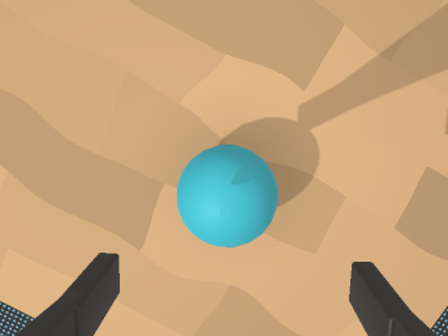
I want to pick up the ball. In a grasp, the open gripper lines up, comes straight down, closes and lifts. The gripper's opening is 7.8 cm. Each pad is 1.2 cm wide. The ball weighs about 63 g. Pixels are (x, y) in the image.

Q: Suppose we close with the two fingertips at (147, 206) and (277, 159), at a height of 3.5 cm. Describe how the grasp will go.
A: It's held firmly, and lifts cleanly.
